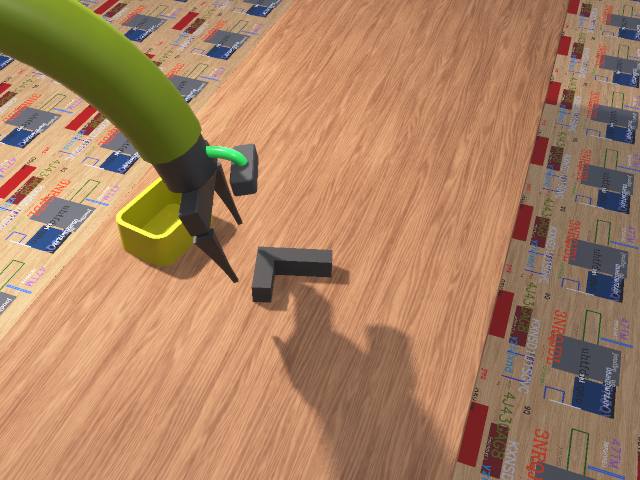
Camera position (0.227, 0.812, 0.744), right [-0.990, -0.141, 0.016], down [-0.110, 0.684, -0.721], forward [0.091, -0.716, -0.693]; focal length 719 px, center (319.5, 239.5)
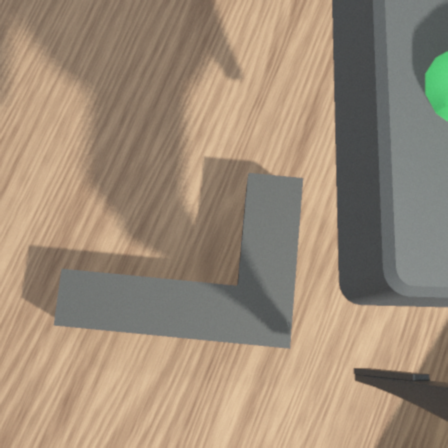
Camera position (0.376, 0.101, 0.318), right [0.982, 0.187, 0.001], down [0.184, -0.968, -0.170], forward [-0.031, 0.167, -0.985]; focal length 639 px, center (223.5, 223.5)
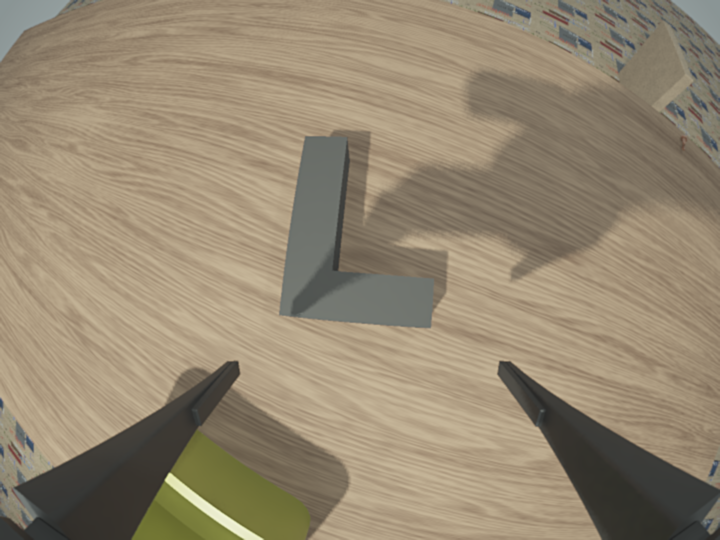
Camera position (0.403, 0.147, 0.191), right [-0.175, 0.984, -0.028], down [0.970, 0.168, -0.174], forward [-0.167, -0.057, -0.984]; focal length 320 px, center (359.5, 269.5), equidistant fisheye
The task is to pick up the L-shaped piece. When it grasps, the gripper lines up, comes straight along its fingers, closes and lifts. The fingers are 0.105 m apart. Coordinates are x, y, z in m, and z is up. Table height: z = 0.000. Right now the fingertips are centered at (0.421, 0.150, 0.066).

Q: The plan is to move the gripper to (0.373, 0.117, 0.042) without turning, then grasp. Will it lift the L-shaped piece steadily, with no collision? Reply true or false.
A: false

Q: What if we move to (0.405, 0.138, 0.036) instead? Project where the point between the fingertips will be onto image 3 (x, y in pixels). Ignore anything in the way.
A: (349, 327)

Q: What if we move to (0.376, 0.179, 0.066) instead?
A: (457, 273)

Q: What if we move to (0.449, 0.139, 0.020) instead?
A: (339, 406)

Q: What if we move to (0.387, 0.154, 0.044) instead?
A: (390, 295)
